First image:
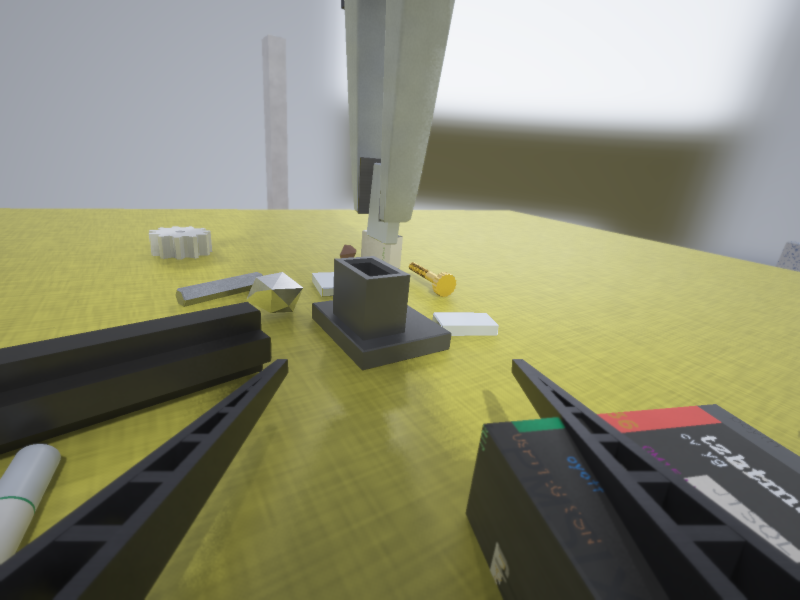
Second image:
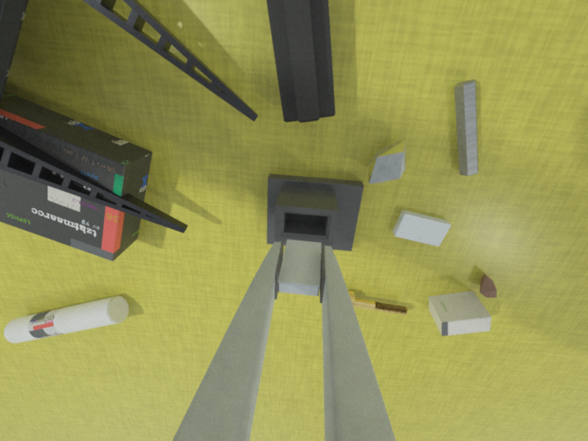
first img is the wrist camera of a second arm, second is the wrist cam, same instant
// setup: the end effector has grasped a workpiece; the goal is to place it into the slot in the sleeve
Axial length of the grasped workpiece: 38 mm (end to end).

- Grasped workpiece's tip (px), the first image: (381, 240)
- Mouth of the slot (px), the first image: (370, 266)
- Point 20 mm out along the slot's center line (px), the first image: (373, 229)
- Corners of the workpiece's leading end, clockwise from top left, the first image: (368, 235), (376, 235), (394, 244), (385, 244)
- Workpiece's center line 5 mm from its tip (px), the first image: (382, 230)
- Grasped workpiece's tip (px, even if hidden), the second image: (303, 245)
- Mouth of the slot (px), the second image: (305, 226)
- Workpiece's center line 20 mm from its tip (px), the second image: (301, 266)
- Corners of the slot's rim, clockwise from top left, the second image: (284, 214), (328, 217), (325, 237), (283, 233)
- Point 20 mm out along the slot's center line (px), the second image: (304, 242)
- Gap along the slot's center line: 14.2 mm
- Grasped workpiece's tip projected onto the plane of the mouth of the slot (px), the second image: (304, 233)
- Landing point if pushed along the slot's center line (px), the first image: (379, 265)

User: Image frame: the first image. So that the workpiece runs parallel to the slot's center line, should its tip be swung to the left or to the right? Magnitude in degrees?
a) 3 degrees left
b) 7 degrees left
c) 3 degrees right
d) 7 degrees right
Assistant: c

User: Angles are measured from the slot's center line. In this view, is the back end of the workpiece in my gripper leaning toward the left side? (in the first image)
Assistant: No

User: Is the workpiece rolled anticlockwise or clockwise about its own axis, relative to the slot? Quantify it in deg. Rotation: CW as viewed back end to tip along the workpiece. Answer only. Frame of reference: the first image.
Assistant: 0 degrees

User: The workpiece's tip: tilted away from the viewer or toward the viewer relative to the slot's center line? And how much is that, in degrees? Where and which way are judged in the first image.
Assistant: 0 degrees

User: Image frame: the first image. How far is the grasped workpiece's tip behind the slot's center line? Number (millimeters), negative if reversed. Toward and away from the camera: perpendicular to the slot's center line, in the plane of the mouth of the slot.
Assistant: 2.8

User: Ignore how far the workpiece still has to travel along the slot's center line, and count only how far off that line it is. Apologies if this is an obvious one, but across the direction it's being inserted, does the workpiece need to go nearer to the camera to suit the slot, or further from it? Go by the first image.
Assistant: nearer
